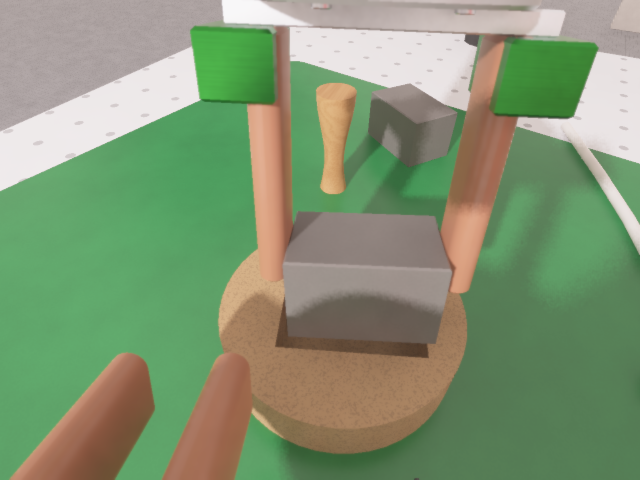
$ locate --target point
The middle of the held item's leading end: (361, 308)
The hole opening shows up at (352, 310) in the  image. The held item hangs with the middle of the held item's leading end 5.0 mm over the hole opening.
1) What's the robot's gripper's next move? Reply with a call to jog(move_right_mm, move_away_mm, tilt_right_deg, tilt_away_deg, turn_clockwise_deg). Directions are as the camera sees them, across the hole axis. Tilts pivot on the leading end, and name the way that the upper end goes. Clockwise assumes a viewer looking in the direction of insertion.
jog(-3.3, 2.4, 2, -10, 0)

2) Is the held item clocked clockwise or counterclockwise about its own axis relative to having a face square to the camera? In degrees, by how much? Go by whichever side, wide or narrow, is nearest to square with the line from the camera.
counterclockwise, 3°

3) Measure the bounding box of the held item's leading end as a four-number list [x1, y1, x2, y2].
[290, 279, 433, 343]

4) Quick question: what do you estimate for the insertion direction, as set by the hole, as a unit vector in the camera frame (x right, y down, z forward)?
[-0.02, 0.70, 0.71]

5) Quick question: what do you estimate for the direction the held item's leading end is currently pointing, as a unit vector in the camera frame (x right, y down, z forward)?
[0.00, 0.82, 0.57]

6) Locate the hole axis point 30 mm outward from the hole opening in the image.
(357, 261)

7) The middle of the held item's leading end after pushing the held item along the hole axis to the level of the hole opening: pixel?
(360, 315)

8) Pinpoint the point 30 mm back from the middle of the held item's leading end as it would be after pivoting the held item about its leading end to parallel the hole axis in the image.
(367, 258)
